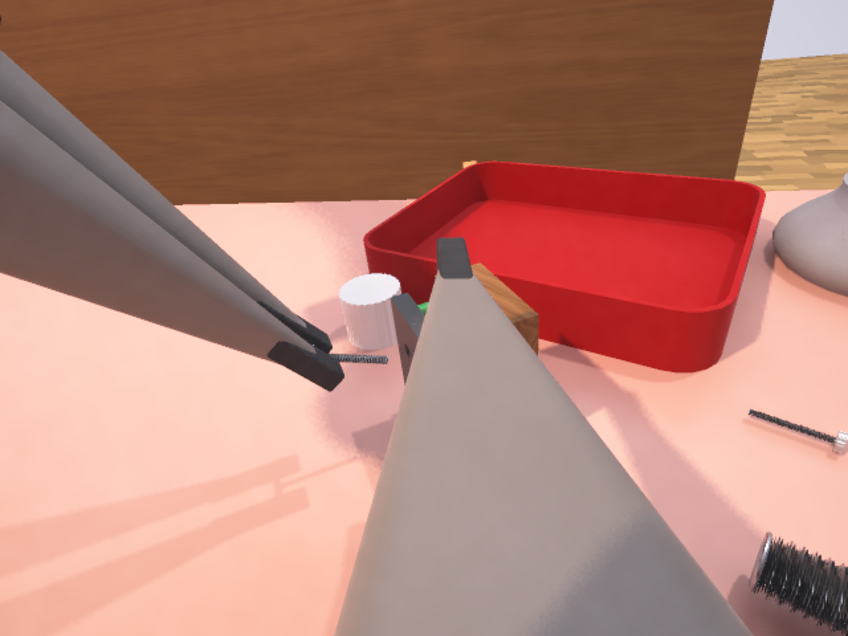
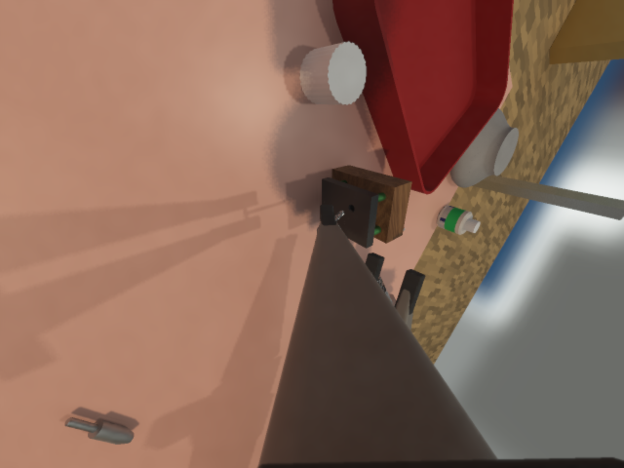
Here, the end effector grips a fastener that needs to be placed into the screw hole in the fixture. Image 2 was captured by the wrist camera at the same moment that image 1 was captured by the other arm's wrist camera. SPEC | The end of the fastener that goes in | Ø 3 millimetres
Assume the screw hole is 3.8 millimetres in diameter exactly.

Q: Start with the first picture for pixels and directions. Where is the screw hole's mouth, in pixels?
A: (407, 350)
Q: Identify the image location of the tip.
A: (386, 360)
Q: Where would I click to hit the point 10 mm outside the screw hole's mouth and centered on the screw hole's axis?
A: (379, 359)
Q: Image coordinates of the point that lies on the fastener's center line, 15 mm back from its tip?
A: (343, 358)
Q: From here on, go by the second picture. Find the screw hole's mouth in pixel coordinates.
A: (351, 208)
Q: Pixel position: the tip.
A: (342, 212)
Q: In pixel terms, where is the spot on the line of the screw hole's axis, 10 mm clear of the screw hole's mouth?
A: (339, 212)
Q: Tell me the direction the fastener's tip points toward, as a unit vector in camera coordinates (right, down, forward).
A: [0.48, -0.44, 0.76]
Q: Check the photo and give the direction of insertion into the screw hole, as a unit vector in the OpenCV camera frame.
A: [0.80, -0.31, 0.52]
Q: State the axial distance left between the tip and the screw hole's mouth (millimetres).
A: 7.6 mm
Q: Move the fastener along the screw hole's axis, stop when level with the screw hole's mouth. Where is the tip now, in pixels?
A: (350, 209)
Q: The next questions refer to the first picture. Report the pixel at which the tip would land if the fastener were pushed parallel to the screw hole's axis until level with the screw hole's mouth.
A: (408, 353)
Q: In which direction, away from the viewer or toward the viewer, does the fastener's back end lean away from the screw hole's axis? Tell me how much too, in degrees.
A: Toward, 16°
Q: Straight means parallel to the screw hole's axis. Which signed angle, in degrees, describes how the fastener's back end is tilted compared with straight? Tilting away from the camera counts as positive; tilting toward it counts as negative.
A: -16°
